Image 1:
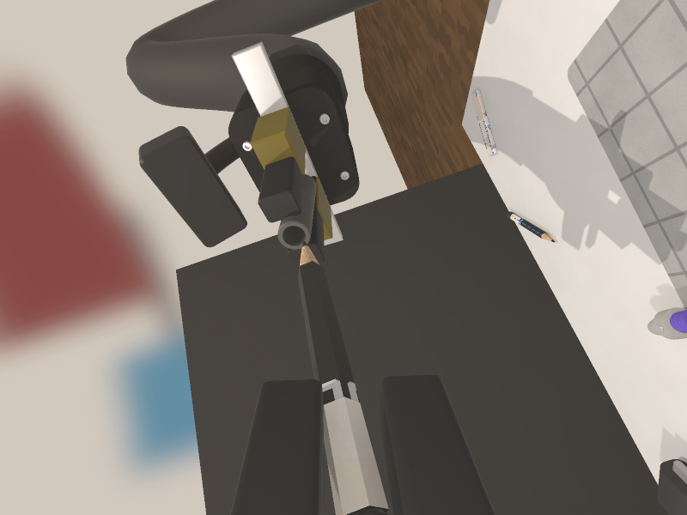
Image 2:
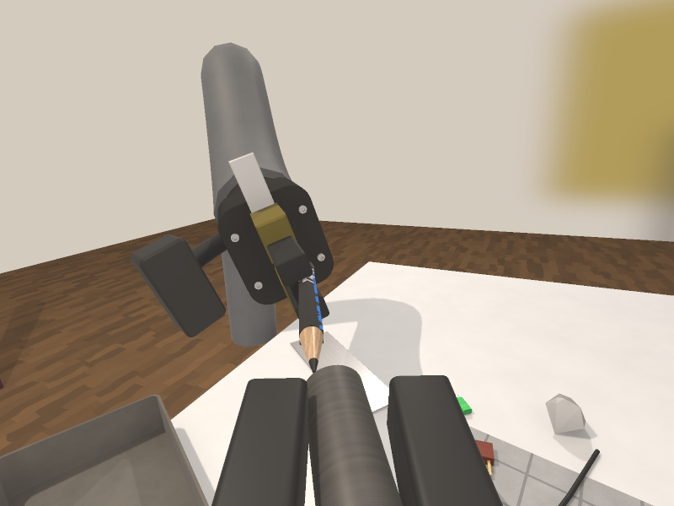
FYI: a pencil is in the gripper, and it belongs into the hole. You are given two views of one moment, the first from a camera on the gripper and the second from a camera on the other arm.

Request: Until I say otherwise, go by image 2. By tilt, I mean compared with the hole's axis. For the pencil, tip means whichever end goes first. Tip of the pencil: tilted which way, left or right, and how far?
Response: 2.3° to the left

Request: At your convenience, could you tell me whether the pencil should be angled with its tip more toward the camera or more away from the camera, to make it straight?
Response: Away

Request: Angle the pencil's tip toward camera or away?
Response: away

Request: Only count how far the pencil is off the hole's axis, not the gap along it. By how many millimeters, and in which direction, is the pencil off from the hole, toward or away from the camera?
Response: 6 mm away from the camera

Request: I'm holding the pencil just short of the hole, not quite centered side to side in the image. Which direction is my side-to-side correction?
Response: Rightward.
